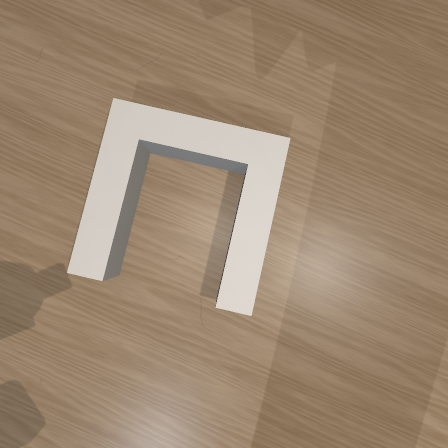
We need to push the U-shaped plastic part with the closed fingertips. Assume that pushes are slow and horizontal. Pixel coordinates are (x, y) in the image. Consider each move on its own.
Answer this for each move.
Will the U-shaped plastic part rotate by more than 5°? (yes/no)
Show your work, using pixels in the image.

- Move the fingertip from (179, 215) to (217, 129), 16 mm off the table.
Center of mass: (187, 191)
Looking along the push, its line passes 2 mm right of the center of mass.
That leaves almost no lever to turn it.
Answer: no

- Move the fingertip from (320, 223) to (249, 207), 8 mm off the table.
Center of mass: (187, 191)
The line of the push goes through the center of mass.
That leaves almost no lever to turn it.
Answer: no

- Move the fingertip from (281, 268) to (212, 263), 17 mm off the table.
Center of mass: (187, 191)
Looking along the push, its line passes 57 mm left of the center of mass.
Pushing on the left turns it clockwise.
Answer: yes

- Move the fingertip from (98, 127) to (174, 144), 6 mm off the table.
Center of mass: (187, 191)
Looking along the push, its line passes 39 mm left of the center of mass.
Pushing on the left turns it clockwise.
Answer: yes

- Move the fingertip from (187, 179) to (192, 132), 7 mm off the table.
Center of mass: (187, 191)
Looking along the push, its line passes 2 mm left of the center of mass.
That leaves almost no lever to turn it.
Answer: no

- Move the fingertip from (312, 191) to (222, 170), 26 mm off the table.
Center of mass: (187, 191)
Looking along the push, its line passes 20 mm right of the center of mass.
Pushing on the right turns it counterclockwise.
Answer: yes

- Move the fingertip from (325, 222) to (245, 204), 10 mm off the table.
Center of mass: (187, 191)
Looking along the push, its line passes 1 mm right of the center of mass.
That leaves almost no lever to turn it.
Answer: no

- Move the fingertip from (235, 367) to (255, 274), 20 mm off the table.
Center of mass: (187, 191)
Looking along the push, its line passes 68 mm right of the center of mass.
Pushing on the right turns it counterclockwise.
Answer: yes
